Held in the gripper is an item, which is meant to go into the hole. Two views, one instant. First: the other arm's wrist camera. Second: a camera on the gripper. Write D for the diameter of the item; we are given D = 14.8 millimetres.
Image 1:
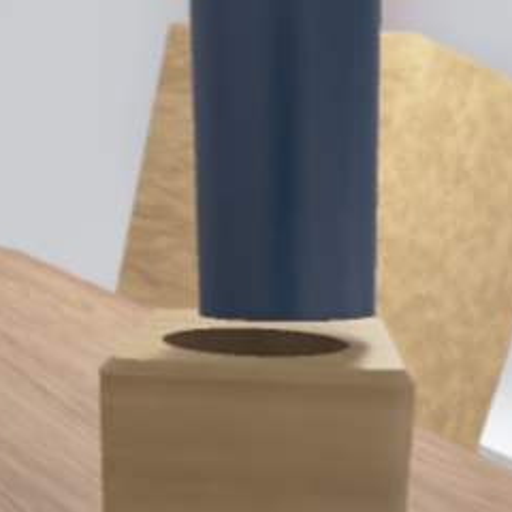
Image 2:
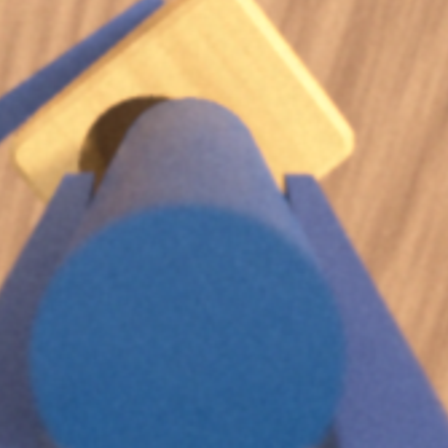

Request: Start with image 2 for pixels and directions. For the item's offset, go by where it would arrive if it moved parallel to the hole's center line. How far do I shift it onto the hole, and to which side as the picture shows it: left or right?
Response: 4.1 mm to the left
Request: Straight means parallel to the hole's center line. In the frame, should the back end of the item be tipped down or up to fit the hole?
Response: down
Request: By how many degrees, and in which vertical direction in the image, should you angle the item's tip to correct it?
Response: 3.5° up
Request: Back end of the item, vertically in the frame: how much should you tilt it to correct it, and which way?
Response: 3.5°, down
